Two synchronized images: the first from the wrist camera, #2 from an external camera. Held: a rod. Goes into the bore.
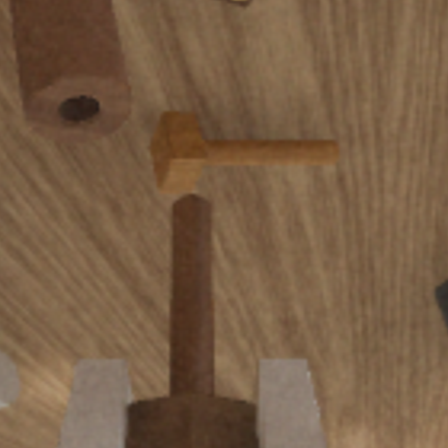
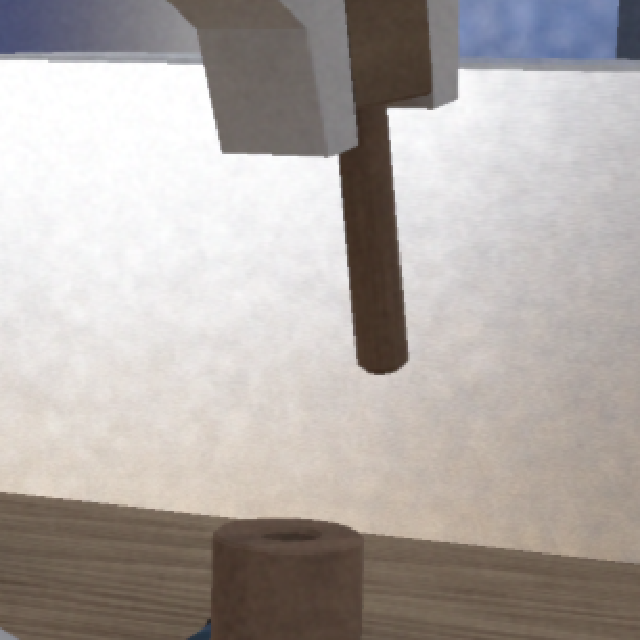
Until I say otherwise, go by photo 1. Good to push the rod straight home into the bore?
No. Swing the rod's tail end 12° right, pivoting on its leading end. Shift the rod 13.0 mm left and 3.8 mm toward the camera. Then slide it straight in.
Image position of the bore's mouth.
[79, 111]
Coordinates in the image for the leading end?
[191, 201]
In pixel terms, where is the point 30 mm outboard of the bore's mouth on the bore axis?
[111, 295]
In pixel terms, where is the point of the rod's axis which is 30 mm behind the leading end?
[191, 409]
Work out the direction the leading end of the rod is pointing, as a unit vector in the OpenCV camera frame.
[0.00, -0.85, 0.52]
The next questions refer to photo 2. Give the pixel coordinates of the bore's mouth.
[288, 533]
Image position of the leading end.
[383, 369]
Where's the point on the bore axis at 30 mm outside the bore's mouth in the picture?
[295, 251]
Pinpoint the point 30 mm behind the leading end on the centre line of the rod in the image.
[359, 97]
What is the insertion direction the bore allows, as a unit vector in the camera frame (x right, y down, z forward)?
[-0.01, 0.98, 0.18]
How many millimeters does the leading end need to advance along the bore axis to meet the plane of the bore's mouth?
16.4 mm
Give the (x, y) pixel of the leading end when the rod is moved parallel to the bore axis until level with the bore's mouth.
[378, 517]
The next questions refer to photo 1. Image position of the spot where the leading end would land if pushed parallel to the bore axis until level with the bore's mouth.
[169, 110]
